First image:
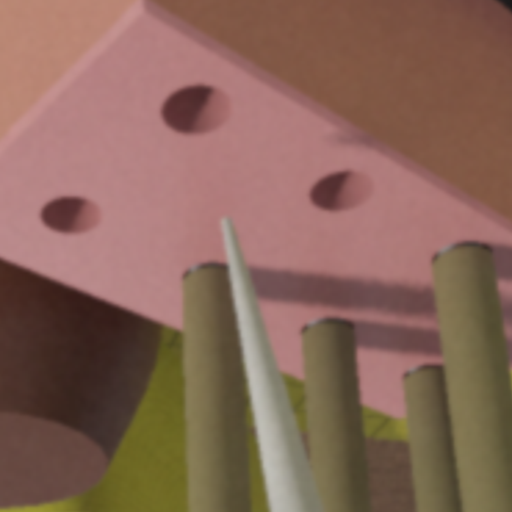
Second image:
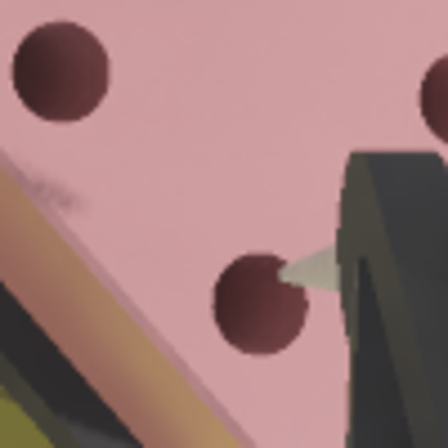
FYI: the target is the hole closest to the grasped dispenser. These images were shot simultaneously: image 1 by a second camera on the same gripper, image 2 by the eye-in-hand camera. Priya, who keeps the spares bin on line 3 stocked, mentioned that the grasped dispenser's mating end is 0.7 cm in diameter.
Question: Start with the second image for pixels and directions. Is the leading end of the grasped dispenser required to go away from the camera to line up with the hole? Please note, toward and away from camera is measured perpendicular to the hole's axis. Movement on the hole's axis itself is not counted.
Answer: Yes
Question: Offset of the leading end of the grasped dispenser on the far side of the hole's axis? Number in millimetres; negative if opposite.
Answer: -4
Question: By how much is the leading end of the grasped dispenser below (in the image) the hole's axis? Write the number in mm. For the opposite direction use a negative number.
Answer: -3
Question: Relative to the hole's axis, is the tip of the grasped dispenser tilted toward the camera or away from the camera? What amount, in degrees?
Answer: Away, 9 degrees
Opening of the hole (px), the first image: (196, 110)
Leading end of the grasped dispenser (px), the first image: (226, 219)
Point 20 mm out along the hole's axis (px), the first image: (201, 233)
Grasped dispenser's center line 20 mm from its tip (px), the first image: (258, 352)
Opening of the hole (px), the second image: (260, 304)
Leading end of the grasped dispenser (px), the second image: (286, 274)
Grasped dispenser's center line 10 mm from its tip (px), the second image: (310, 271)
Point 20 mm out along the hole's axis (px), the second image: (338, 317)
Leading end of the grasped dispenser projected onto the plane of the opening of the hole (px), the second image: (228, 267)
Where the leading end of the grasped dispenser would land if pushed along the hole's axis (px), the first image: (221, 124)
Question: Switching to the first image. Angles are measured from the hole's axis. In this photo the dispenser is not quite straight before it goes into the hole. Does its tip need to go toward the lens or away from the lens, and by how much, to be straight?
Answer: Away from the lens, 3°
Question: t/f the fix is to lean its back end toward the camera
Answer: true
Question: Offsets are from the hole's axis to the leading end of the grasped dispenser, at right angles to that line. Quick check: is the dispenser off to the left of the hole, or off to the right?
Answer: It's off to the right.
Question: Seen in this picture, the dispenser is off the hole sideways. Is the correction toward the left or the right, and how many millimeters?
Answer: Toward the left, 3 mm
